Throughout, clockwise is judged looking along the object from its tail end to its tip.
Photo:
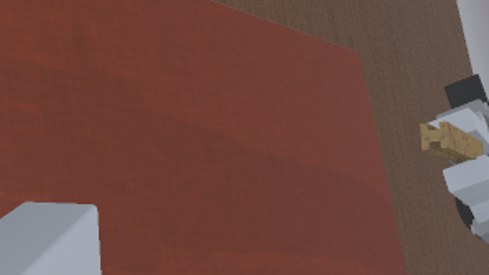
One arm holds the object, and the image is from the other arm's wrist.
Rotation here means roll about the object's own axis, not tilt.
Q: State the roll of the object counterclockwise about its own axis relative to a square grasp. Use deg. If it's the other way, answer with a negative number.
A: +15
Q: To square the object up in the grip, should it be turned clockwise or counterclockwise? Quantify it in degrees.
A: Clockwise, 15°
